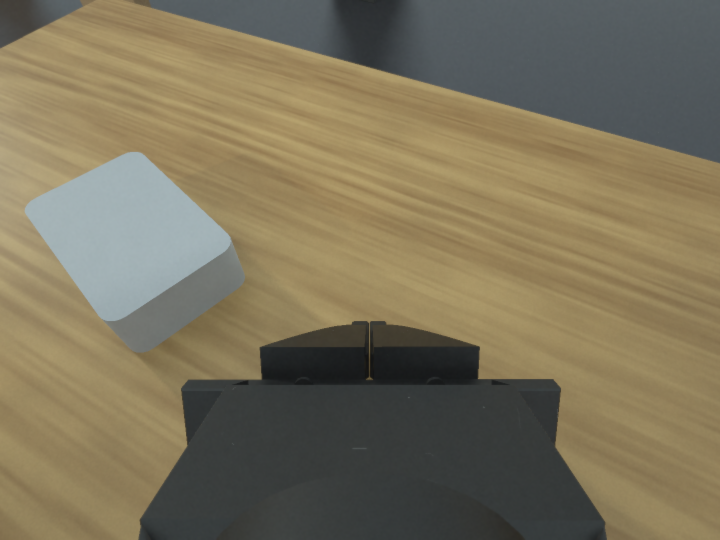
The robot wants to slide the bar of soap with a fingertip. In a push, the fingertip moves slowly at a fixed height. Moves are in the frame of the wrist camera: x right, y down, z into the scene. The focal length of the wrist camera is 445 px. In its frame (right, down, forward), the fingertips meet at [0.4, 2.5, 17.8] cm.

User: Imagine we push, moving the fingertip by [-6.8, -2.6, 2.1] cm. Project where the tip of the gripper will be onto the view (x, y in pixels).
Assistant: [215, 267]

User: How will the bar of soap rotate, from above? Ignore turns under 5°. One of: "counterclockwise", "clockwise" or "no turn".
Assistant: no turn

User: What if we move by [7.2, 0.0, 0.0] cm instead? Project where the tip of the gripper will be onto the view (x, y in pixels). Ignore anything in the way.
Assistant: [548, 332]
